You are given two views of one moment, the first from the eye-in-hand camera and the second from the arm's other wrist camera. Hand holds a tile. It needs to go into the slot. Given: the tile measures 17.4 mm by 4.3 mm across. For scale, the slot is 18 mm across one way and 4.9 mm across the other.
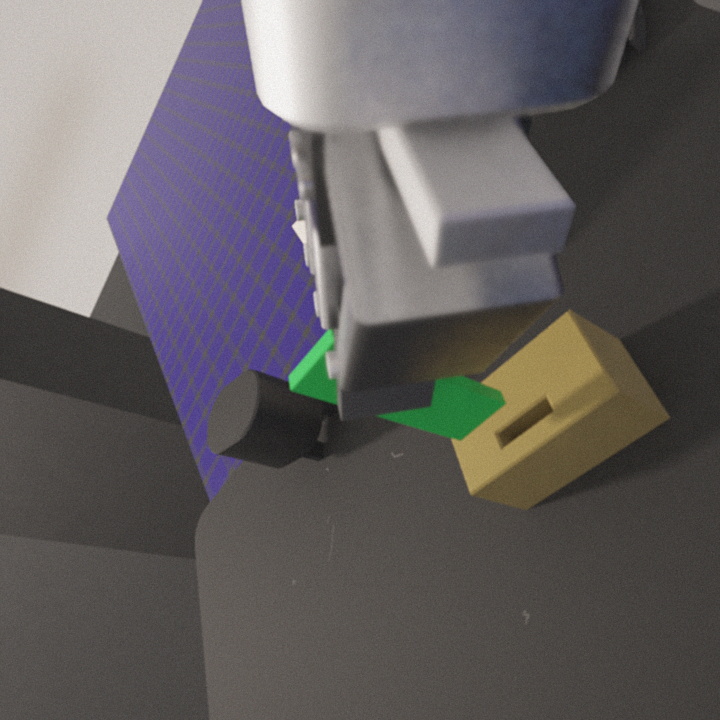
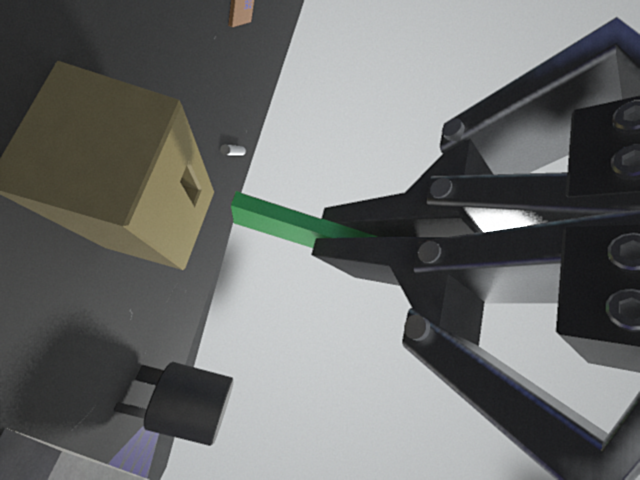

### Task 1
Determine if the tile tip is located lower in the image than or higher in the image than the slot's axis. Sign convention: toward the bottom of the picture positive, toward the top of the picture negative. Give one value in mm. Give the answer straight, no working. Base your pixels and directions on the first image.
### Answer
+2.8

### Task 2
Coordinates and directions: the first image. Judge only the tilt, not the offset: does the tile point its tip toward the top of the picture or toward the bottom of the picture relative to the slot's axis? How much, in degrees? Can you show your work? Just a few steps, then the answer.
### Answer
Tip at (481, 416)
50 mm back along its center line: (325, 364)
If it were straight, that would be at (330, 359)
The difference has a component of 6.6 px toward the bottom of the picture
At about 4.56 px/mm, that's 6.6 / 4.56 = 1.4 mm
Its rear end leans asin(1.4 / 50) = 2° that way, so its tip points toward the top of the picture
So: up, 2°

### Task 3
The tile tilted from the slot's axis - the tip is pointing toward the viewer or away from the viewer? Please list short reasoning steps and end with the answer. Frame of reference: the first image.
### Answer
If it were straight, the tile would be seen about 43° from end-on
It's seen about 45° from end-on
Its rear end leans 45 - 43 = 2° away from the viewer, so its tip points toward the viewer
So: toward

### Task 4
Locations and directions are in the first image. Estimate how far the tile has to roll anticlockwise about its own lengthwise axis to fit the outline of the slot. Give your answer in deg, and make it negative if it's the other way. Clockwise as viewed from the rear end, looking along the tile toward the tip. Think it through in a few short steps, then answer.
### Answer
Across its tip, its midline runs from (459, 434) to (504, 397)
Matched to the slot, that would run from (459, 434) to (504, 397)
So it's rolled about 0°
So: 0

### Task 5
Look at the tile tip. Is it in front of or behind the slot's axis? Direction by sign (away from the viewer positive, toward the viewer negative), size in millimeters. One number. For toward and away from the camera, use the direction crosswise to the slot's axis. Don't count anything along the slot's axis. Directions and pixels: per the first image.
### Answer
+3.7
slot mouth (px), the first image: (523, 422)
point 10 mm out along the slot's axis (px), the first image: (499, 412)
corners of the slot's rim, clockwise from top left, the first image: (496, 432), (545, 396), (552, 410), (502, 447)
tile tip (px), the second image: (234, 208)
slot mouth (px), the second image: (192, 186)
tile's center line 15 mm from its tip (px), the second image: (284, 224)
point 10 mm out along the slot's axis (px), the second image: (227, 196)
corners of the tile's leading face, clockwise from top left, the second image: (235, 190), (238, 211), (233, 223), (230, 205)
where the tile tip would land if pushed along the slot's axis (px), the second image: (193, 196)
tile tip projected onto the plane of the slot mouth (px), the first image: (509, 427)

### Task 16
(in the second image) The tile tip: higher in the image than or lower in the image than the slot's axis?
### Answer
lower

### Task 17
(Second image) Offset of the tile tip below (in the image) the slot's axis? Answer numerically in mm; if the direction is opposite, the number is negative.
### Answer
+2.5

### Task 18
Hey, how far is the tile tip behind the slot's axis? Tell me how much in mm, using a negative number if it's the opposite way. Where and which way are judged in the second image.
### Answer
+3.9

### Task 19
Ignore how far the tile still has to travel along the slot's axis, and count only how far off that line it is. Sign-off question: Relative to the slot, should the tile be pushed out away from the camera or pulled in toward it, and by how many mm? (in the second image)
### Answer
In toward the camera, 3.9 mm
